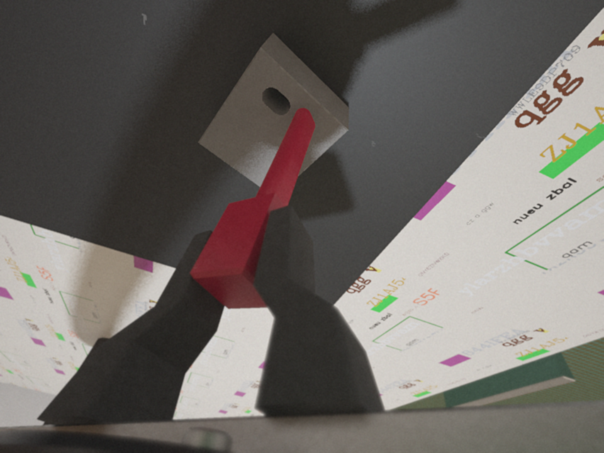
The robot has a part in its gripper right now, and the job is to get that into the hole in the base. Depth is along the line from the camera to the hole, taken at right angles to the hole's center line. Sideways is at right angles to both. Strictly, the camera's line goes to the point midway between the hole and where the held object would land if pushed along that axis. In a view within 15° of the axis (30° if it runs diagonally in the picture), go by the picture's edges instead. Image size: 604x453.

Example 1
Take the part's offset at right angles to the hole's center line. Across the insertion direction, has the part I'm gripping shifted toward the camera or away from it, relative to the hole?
It has shifted away from the camera.
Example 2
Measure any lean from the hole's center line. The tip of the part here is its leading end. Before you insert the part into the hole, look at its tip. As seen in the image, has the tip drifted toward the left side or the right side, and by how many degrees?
The right side, 3 degrees
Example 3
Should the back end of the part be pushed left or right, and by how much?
Right, 3°
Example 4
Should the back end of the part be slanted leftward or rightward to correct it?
It should be slanted rightward.
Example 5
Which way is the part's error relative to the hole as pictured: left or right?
Right
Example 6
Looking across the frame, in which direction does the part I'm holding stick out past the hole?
To the right.
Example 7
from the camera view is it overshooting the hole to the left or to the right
to the right
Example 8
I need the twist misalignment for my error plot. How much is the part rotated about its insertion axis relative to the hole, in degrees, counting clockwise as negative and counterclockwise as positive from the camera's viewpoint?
-25°
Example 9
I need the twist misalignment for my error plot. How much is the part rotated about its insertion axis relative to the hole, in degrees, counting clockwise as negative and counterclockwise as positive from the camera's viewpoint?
-25°
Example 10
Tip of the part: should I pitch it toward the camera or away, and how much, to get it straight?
Away, 4°
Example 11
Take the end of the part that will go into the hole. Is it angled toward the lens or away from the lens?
Toward the lens
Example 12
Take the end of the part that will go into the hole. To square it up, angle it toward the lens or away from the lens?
Away from the lens
